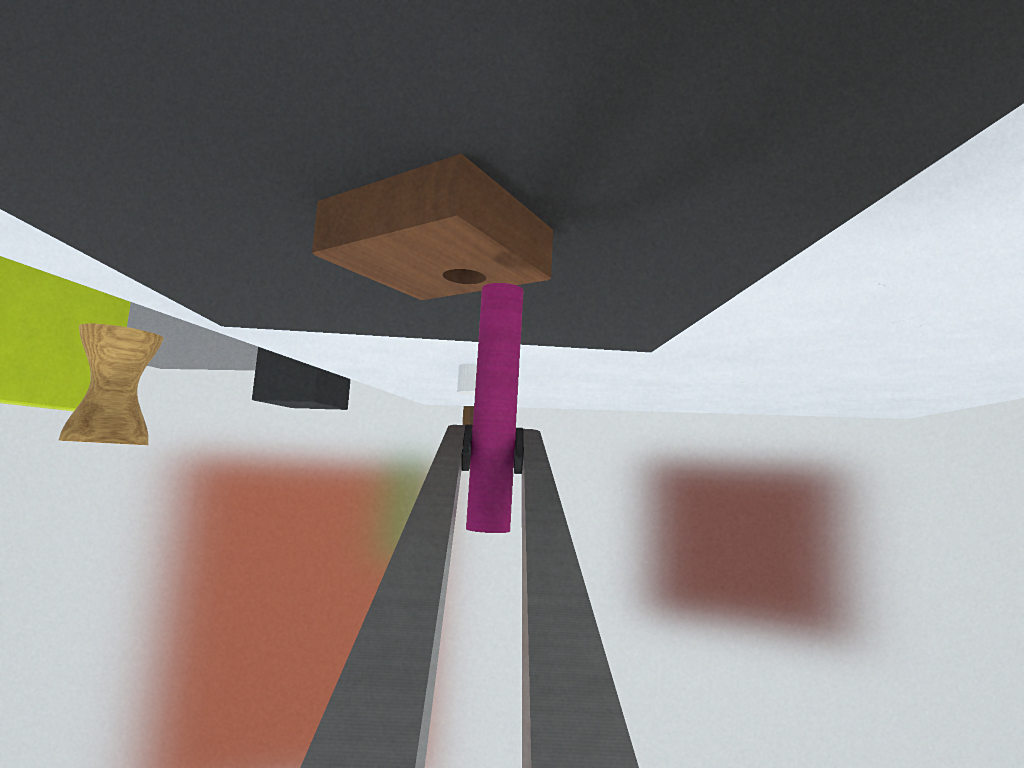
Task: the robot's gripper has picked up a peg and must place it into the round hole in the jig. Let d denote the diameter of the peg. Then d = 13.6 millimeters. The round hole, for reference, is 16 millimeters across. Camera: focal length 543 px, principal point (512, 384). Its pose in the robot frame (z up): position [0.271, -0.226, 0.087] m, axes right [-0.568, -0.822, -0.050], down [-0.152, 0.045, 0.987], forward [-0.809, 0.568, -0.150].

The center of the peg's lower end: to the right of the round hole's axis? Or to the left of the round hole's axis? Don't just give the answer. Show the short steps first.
Leading end at (502, 289), round hole at (464, 276)
Gap along the axis ≈ 10.6 mm
Pushed straight in, it lands at (504, 258)
Its miss has a component of 38.6 px right
Scale that way ≈ 2.89 px/mm
Offset = 38.6 / 2.89 = 13.4 mm
Answer: Right
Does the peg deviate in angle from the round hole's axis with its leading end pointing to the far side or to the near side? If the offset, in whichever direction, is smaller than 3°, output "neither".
neither
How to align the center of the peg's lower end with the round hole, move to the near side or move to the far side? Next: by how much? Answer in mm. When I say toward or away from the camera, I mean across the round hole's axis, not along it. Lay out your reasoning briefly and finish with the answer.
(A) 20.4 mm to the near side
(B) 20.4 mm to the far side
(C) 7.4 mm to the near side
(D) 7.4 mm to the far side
Leading end at (502, 289), round hole at (464, 276)
Gap along the axis ≈ 10.6 mm
Pushed straight in, it lands at (504, 258)
Its miss has a component of 21.0 px to the near side
Scale that way ≈ 1.03 px/mm
Offset = 21.0 / 1.03 = 20.4 mm
Answer: B
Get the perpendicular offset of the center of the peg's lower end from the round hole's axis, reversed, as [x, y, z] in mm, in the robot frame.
[-7.5, 23.2, 0.0]
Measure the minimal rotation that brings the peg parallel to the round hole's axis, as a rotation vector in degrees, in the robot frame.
[0, 0, 0]
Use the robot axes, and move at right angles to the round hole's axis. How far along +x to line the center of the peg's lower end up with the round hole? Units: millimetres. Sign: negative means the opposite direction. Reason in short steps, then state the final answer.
Move right ≈ -13.3 mm, along [-0.63, -0.78, 0.00]
Move to the far side ≈ 20.4 mm, along [-0.78, 0.63, 0.00]
x: -13.3 × -0.63 + 20.4 × -0.78 = -7.5 mm
Answer: -7.5
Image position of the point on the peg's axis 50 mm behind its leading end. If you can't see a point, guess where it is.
(493, 443)
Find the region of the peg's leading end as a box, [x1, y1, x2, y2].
[481, 282, 523, 296]
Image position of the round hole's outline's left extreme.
(442, 275)
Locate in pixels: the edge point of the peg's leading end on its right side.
(523, 291)
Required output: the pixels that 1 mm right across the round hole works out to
2.8
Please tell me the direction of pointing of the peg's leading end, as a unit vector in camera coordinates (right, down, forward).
[0.06, -0.99, 0.15]
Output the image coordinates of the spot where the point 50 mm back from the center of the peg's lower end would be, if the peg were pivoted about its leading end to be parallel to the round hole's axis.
(494, 444)
